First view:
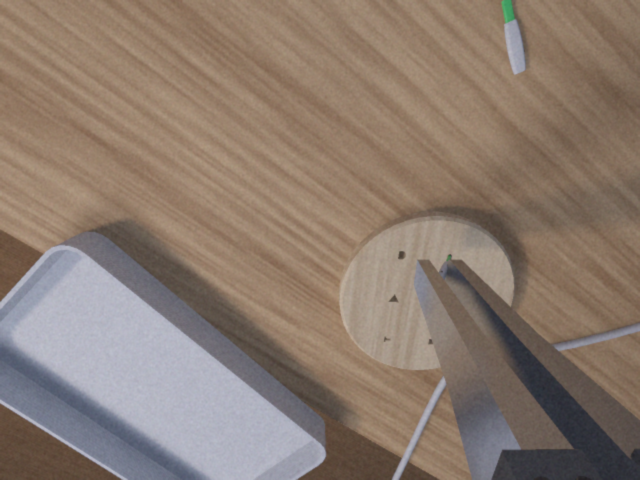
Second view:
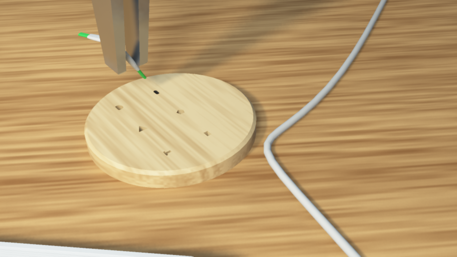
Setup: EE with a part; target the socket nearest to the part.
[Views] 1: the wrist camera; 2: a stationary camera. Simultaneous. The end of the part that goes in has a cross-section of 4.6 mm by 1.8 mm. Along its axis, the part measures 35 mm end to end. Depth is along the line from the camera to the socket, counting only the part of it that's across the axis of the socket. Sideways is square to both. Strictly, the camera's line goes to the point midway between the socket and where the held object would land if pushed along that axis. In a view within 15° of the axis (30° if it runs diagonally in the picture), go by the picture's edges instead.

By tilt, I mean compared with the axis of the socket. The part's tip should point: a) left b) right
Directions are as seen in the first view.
a
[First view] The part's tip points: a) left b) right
b
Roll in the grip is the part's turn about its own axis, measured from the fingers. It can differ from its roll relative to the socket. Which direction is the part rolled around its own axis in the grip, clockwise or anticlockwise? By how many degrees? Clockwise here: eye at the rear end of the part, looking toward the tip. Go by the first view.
Unclear from this view: probably between 24° clockwise and 10° anticlockwise. I'd look again from closer, or from another side.
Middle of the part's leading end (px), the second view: (144, 77)
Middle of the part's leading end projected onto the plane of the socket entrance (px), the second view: (146, 92)
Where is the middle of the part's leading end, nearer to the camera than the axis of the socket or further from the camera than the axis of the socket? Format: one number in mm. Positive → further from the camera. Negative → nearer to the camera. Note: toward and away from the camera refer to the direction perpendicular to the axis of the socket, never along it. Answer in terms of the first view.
-7.0
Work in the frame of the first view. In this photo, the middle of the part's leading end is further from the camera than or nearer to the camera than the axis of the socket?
Nearer
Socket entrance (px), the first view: (449, 258)
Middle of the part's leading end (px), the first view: (449, 258)
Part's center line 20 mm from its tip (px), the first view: (442, 273)
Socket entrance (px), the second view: (156, 92)
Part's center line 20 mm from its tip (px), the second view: (129, 59)
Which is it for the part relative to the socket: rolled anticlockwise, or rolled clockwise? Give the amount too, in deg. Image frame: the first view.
Hard to tell from this view: somewhere between 23° clockwise and 11° anticlockwise. A closer look or another angle would help.
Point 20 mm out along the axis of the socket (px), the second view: (153, 67)
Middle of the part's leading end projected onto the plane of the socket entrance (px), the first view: (441, 250)
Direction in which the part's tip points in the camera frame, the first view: [0.47, -0.33, 0.82]
